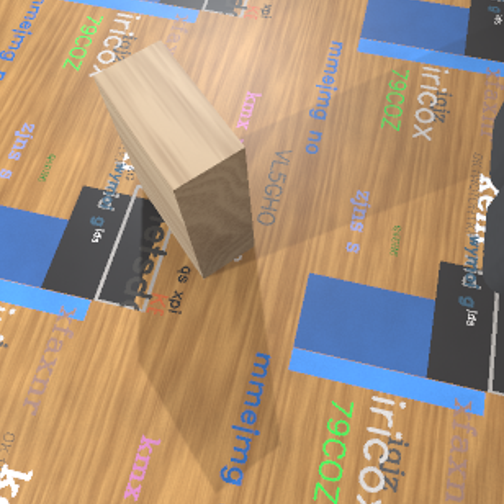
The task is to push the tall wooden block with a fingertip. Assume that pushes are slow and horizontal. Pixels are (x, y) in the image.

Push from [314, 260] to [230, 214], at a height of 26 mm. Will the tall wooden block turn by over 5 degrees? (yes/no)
no
